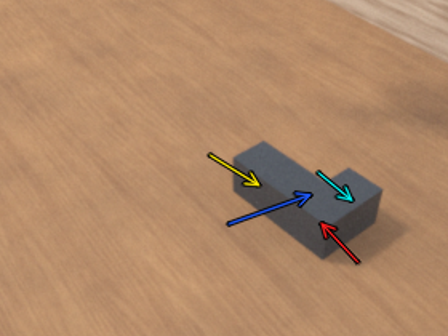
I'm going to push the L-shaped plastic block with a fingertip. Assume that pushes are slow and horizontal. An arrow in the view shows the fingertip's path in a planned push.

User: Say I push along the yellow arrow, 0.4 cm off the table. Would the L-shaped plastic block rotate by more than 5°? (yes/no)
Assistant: no

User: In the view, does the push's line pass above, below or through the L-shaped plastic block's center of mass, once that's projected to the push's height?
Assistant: Through it

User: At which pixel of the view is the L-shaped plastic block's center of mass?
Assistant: (303, 198)

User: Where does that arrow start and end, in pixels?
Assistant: From (210, 155) to (258, 184)
